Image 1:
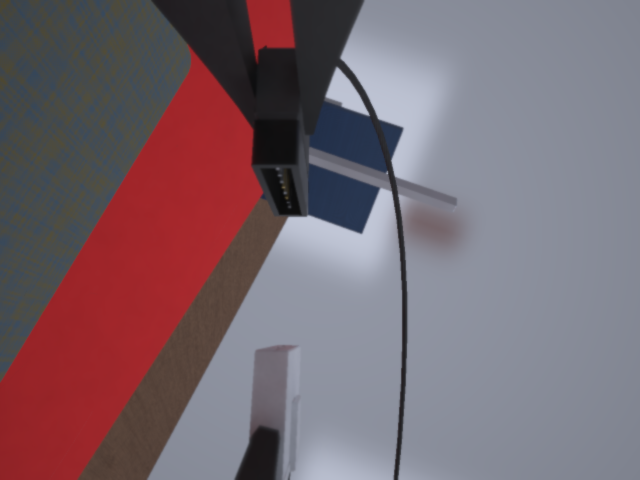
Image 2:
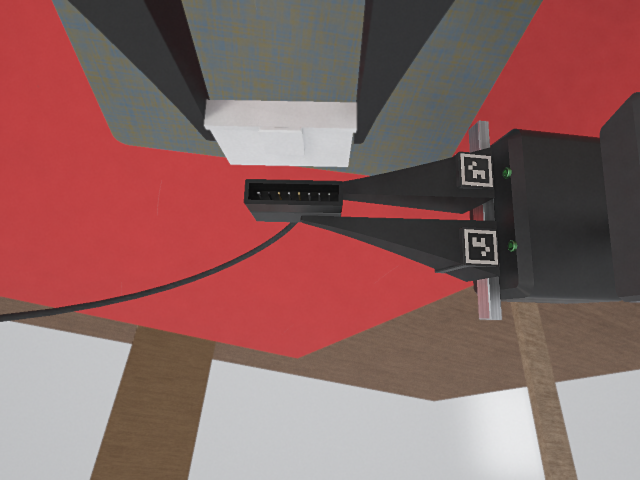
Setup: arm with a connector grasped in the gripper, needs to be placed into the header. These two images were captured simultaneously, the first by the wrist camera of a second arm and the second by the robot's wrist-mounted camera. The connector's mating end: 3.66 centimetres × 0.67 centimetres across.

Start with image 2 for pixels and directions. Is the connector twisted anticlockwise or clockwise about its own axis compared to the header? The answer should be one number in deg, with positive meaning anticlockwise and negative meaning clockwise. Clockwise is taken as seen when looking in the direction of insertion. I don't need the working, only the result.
0.0

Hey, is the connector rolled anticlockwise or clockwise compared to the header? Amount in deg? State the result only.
0.0 degrees

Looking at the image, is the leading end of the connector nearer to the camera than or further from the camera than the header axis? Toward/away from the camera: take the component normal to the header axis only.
nearer

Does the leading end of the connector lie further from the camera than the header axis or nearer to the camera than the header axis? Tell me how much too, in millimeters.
nearer, 1.5 mm
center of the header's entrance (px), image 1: (284, 195)
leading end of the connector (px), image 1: (282, 347)
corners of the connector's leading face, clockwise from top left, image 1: (254, 349), (277, 344), (300, 345), (288, 350)
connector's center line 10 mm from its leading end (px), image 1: (279, 390)
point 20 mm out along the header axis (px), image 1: (281, 268)
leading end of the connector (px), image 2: (289, 156)
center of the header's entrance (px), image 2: (293, 192)
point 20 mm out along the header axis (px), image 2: (289, 175)
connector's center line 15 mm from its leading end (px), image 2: (285, 133)
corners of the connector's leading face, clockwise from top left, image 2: (232, 145), (348, 147), (347, 167), (230, 164)
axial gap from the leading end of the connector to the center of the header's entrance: 39.7 mm
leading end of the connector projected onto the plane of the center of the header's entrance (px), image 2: (298, 194)
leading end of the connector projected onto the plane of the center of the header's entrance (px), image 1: (287, 193)
